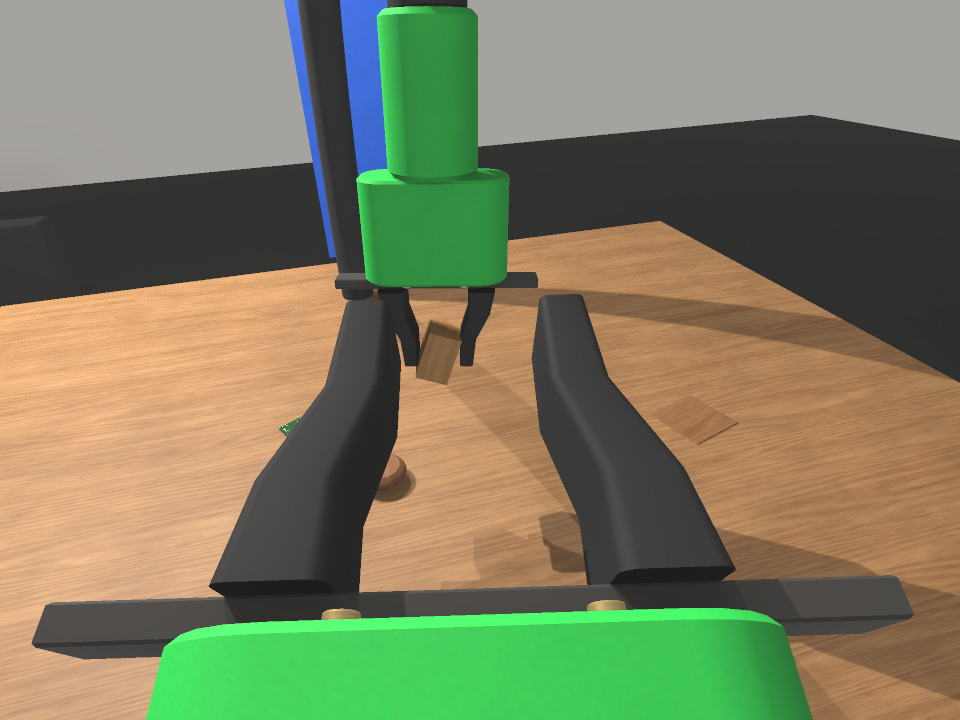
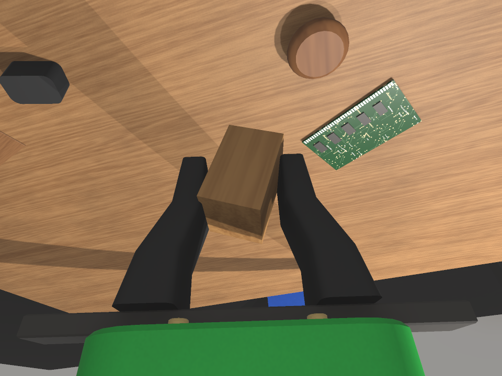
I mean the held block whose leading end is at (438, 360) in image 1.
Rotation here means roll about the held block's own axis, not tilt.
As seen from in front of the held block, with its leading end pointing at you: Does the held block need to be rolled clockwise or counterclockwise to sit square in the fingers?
Counterclockwise

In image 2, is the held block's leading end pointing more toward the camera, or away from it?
Toward

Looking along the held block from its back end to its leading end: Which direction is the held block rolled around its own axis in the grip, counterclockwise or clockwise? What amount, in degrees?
Counterclockwise, 18.3 deg

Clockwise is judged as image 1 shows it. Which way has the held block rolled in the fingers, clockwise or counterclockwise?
Clockwise
